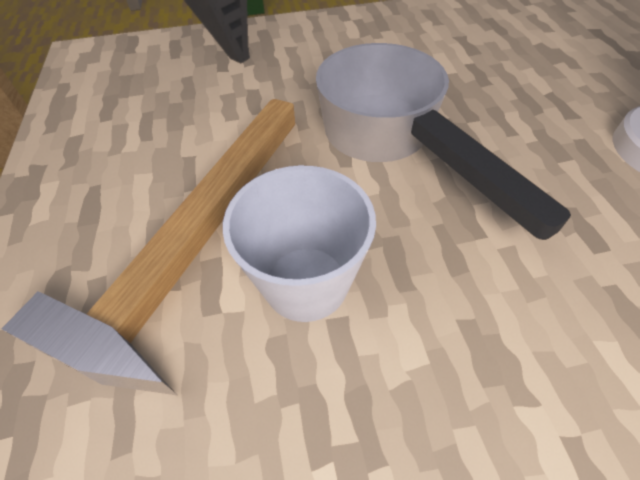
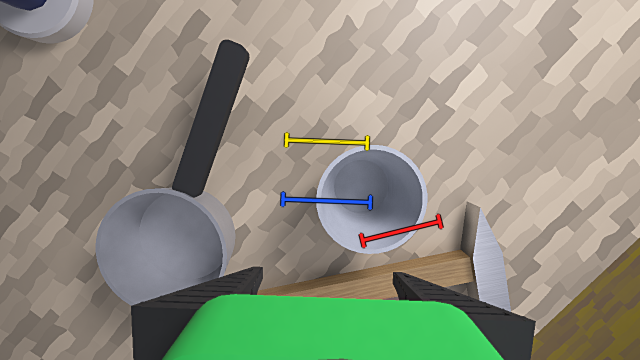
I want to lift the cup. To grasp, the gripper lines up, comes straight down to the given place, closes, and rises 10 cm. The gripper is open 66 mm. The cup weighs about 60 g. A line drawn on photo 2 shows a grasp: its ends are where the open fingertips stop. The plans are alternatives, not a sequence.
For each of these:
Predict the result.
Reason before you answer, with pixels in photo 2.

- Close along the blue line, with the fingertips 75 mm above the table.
Open fingertips: (283, 199) and (370, 202)
Way in: clear.
Between the pads: nothing. They close 3 mm short of it.
Answer: The fingers miss it, and close on air.

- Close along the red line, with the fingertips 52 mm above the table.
Open fingertips: (362, 240) and (439, 221)
Way in: a finger hits the cup at (364, 248).
Answer: A finger hits the cup on the way in.
